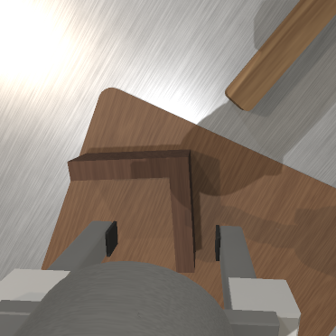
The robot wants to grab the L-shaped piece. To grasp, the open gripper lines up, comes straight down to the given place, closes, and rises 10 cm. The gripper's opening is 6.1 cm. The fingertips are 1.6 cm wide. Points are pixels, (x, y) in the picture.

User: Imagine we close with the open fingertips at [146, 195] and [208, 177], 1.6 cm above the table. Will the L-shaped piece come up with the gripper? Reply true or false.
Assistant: true
